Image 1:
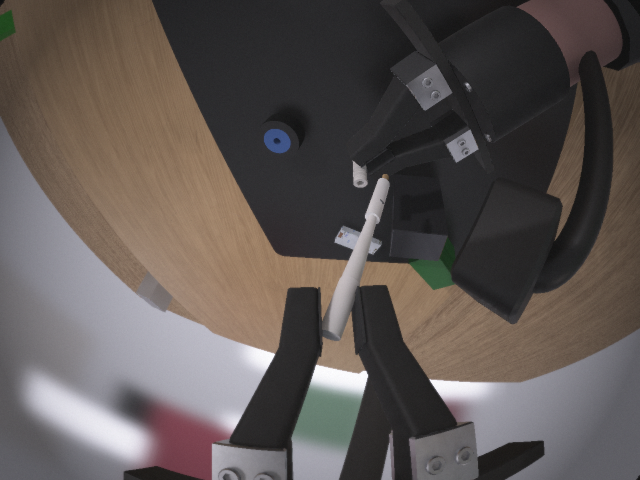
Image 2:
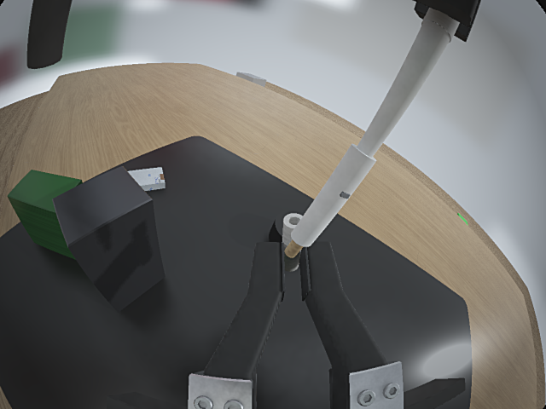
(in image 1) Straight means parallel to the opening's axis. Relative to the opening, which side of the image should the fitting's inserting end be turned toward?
Left
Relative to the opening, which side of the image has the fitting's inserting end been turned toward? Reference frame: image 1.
Right
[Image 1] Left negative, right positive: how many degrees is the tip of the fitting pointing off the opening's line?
14°
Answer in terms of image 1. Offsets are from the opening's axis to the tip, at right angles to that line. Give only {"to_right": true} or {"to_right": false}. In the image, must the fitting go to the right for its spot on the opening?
{"to_right": false}
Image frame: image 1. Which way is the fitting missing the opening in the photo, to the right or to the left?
It's missing it to the right.
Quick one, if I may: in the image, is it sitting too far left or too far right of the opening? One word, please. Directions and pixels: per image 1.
right
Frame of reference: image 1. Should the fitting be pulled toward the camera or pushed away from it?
pushed
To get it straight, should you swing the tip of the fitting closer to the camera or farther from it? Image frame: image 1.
closer
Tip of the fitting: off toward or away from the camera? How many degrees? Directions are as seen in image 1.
Away, 20°
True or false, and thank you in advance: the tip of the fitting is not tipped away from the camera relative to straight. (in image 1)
False
